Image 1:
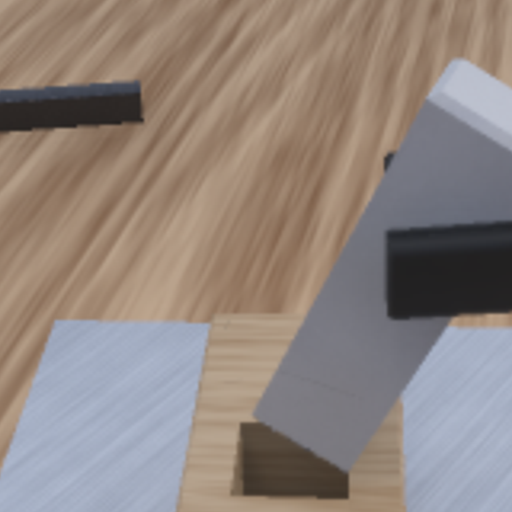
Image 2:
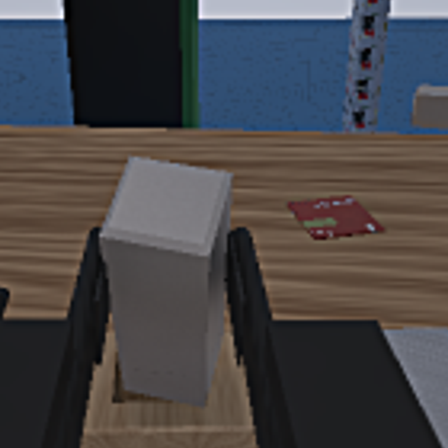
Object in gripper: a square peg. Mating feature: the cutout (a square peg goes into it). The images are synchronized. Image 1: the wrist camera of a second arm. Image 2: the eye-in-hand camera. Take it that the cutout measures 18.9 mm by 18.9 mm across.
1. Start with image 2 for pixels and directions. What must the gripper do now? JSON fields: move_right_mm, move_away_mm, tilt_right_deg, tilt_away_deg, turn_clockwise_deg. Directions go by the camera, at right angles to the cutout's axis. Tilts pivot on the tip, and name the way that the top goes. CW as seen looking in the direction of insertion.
{"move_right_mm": -4.2, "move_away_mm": 3.1, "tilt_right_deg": 1, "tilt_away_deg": 25, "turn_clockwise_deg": -15}

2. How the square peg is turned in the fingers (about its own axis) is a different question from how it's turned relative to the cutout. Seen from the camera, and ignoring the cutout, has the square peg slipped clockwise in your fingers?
Yes

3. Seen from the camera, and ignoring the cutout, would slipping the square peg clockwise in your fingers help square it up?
No
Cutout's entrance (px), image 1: (292, 459)
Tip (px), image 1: (311, 420)
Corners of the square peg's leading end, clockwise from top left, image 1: (285, 374), (362, 421), (340, 469), (257, 420)
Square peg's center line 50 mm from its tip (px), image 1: (480, 145)
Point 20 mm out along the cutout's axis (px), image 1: (293, 356)
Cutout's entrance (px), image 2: (156, 375)
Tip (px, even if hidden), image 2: (174, 365)
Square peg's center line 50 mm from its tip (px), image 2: (168, 220)
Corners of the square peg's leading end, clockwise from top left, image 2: (150, 329), (216, 343), (200, 404), (131, 388)
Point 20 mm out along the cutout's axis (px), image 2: (152, 299)
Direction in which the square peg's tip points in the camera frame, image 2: [0.04, 0.56, 0.82]
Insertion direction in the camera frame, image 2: [0.04, 0.86, 0.51]
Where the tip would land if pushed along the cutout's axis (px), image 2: (175, 382)
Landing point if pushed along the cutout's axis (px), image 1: (311, 443)

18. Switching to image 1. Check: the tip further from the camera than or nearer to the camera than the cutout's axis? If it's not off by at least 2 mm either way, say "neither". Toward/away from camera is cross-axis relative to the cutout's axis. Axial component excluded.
Further

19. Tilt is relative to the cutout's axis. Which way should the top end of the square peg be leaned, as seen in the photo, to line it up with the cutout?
Left

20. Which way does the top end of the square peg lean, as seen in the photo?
Right
